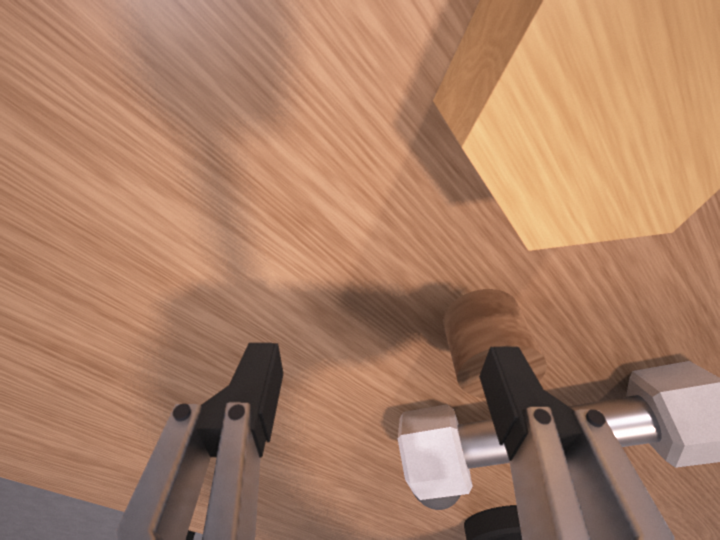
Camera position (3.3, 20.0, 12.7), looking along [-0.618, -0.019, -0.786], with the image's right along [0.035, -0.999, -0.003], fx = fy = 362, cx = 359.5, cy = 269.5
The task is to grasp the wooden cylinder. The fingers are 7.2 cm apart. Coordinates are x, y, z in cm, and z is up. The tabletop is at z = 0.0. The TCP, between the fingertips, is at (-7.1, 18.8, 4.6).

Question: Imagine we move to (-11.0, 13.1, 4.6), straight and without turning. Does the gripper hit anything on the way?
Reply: No.

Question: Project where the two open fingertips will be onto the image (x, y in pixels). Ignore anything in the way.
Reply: (427, 420) and (596, 422)
